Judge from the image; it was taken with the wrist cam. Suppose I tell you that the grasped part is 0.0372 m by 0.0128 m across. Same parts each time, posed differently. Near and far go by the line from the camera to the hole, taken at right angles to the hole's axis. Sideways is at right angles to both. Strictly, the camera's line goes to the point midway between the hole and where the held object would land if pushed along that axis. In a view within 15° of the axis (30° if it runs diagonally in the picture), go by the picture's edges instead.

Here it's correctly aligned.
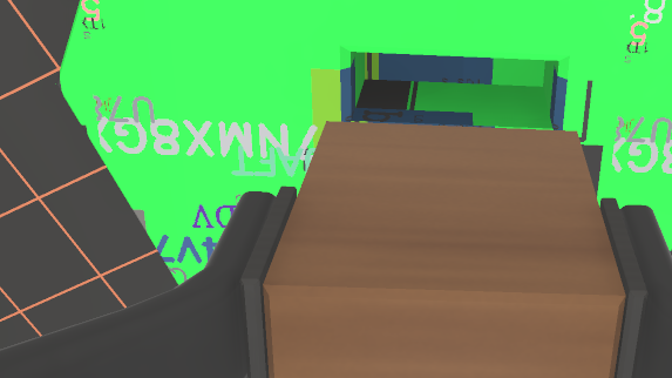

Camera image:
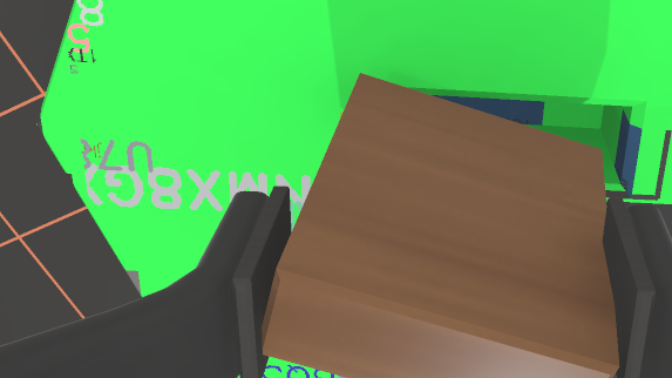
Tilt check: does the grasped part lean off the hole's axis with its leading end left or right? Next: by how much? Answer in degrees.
5.8 degrees right
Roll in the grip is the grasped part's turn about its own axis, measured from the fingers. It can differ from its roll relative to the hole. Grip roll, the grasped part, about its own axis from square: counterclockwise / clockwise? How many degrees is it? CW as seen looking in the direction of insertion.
14.8 degrees clockwise
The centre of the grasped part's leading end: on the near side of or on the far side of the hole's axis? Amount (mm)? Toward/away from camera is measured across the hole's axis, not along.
2 mm to the near side
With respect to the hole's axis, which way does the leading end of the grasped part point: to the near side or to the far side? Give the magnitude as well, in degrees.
7.6 degrees to the near side
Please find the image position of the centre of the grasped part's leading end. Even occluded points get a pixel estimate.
[470, 143]
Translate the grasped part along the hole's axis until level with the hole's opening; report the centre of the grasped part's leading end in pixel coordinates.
[470, 134]
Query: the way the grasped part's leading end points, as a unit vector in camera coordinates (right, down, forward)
[0.07, -0.53, 0.84]

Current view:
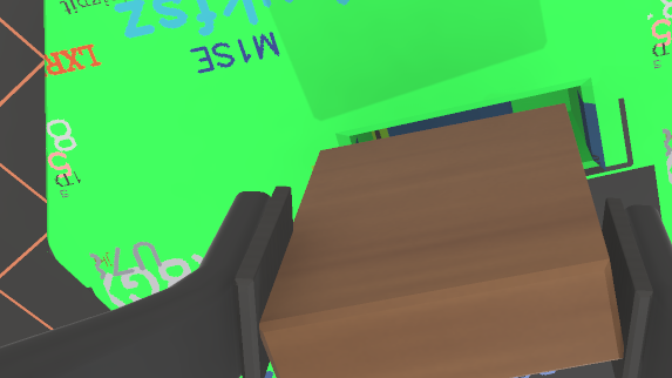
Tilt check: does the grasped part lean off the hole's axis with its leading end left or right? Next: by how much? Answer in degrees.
2.8 degrees right
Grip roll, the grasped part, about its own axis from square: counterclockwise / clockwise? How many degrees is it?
14.4 degrees counterclockwise
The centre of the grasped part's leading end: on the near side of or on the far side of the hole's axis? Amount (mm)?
2 mm to the near side
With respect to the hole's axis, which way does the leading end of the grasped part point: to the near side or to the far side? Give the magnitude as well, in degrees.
0.4 degrees to the near side
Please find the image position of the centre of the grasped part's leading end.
[450, 162]
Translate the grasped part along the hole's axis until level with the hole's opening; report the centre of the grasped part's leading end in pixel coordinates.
[449, 143]
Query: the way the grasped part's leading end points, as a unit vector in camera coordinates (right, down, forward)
[-0.03, -0.41, 0.91]

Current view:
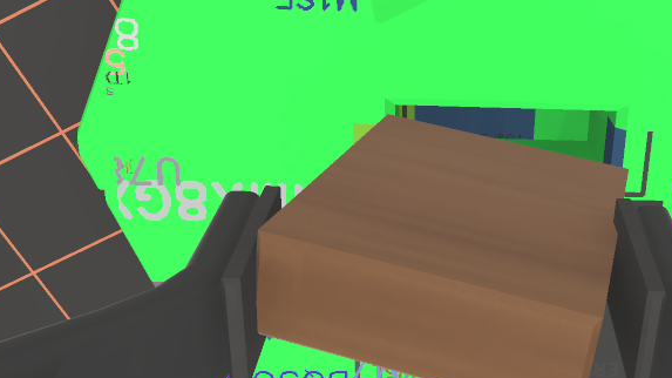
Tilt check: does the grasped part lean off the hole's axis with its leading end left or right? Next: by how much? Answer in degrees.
15.6 degrees right
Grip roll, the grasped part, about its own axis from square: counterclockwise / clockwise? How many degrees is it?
6.2 degrees clockwise
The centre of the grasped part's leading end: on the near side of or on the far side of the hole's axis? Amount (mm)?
2 mm to the near side
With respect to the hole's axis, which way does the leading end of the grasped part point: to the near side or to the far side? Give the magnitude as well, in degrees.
4.2 degrees to the far side
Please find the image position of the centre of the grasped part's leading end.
[499, 178]
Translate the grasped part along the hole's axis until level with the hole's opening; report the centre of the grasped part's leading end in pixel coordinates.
[492, 142]
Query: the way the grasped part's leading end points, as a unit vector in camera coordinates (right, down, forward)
[0.21, -0.32, 0.92]

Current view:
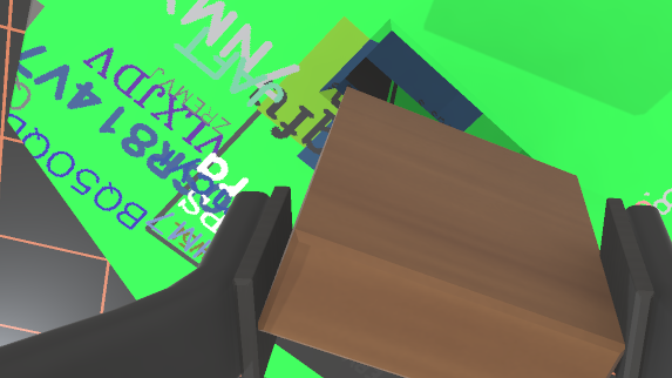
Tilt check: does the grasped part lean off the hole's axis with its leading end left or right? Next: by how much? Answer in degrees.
0.5 degrees left
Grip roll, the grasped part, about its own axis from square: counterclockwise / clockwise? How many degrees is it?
20.6 degrees clockwise
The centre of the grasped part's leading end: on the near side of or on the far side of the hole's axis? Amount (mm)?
0 mm
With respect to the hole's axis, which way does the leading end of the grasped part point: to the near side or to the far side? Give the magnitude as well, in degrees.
1.4 degrees to the far side
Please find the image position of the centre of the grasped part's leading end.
[448, 166]
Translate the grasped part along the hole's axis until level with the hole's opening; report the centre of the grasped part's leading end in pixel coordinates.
[450, 138]
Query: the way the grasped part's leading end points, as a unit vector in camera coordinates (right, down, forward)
[-0.04, -0.39, 0.92]

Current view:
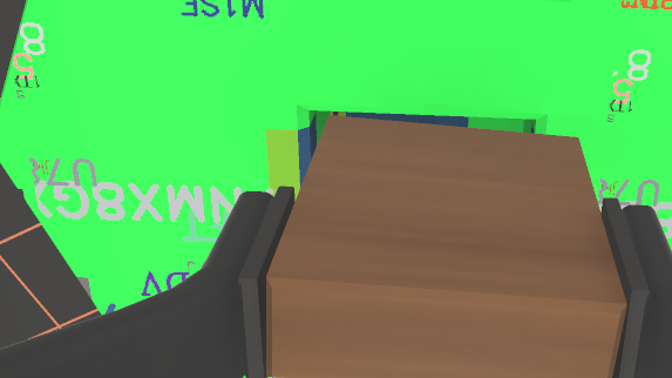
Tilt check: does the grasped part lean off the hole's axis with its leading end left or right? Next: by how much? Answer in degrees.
0.0 degrees
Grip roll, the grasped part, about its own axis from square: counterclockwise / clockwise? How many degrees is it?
3.1 degrees clockwise
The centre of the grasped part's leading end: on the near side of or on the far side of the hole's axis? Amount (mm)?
5 mm to the near side
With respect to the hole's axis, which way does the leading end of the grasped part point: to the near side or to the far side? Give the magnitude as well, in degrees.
0.0 degrees
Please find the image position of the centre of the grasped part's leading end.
[451, 162]
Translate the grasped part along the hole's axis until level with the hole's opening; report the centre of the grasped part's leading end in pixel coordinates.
[452, 128]
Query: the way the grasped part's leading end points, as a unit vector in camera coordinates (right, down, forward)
[-0.03, -0.41, 0.91]

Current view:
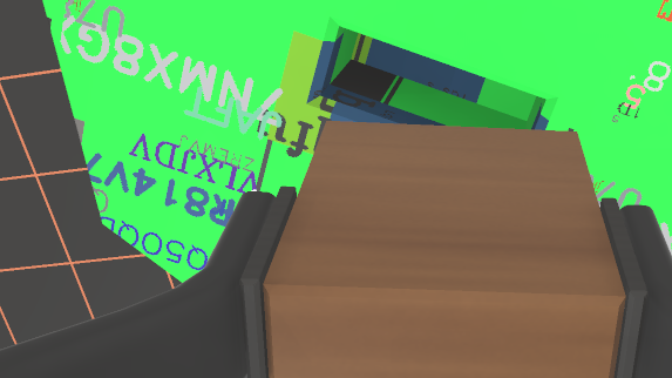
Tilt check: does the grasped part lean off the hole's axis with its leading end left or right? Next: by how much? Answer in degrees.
7.0 degrees left
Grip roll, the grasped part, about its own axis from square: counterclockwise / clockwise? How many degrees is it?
0.2 degrees clockwise
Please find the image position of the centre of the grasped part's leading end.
[451, 162]
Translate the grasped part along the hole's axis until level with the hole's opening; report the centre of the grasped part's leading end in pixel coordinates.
[467, 115]
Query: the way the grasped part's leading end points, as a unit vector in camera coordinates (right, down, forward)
[-0.03, -0.41, 0.91]

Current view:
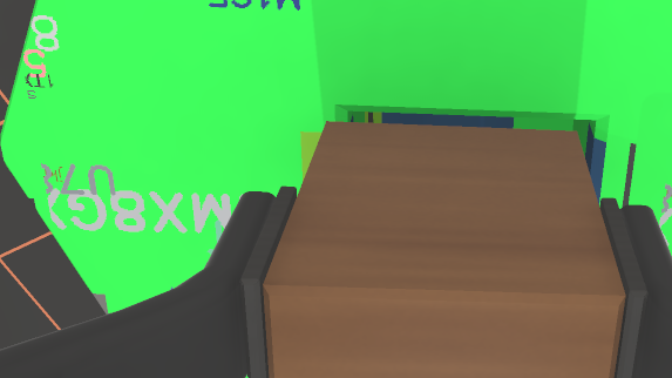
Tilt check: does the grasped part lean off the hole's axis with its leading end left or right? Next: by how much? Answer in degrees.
0.0 degrees
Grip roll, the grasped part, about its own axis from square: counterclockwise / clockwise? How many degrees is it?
0.0 degrees
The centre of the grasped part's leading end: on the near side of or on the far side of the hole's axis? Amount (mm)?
0 mm
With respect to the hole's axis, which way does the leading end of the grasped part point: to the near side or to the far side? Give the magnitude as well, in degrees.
0.0 degrees
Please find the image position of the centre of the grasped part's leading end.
[451, 162]
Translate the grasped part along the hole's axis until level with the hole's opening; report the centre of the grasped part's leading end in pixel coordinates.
[451, 158]
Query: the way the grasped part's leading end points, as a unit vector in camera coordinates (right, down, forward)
[-0.03, -0.41, 0.91]
